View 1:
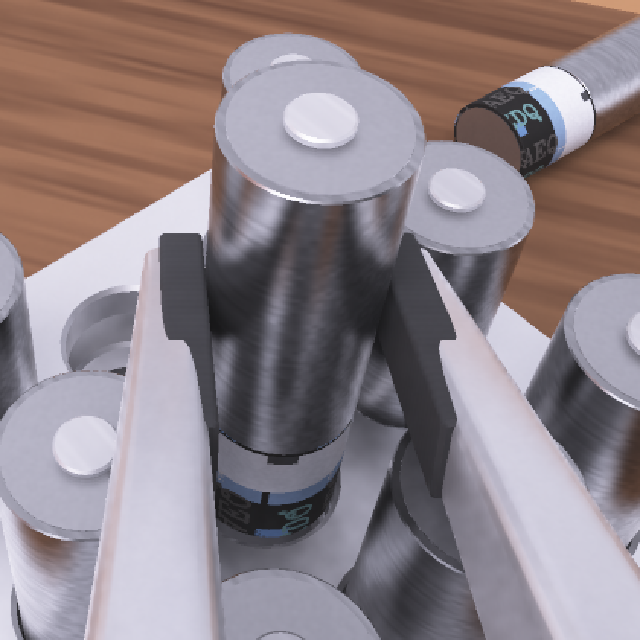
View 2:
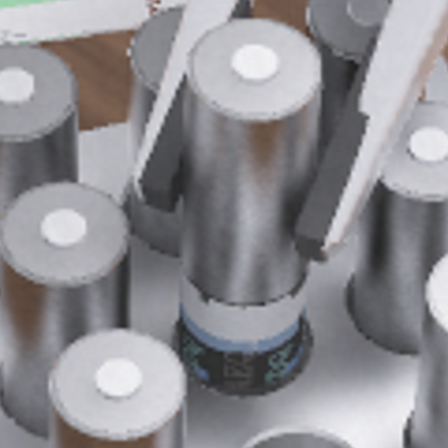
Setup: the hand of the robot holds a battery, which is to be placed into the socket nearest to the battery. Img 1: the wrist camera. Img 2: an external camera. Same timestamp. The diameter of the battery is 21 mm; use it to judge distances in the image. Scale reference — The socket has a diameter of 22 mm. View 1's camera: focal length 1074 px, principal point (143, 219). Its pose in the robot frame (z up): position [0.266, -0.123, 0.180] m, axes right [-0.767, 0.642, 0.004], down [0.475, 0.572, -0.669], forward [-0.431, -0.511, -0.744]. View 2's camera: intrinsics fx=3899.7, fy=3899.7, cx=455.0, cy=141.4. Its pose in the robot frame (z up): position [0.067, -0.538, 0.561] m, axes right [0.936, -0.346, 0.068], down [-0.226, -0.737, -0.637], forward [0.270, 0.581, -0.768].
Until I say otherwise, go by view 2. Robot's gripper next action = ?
It's lined up and straight, so slide it straight in.
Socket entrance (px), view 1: (260, 472)
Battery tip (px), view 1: (263, 471)
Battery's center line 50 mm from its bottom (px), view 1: (298, 254)
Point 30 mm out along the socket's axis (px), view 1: (281, 356)
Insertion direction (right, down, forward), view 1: [0.00, 0.67, 0.74]
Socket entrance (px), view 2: (242, 340)
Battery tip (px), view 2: (240, 339)
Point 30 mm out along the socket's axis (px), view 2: (247, 229)
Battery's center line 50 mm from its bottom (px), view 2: (250, 149)
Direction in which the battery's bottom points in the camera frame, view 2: [-0.07, 0.64, 0.77]
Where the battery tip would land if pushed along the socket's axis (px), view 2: (240, 340)
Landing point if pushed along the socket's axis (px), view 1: (263, 472)
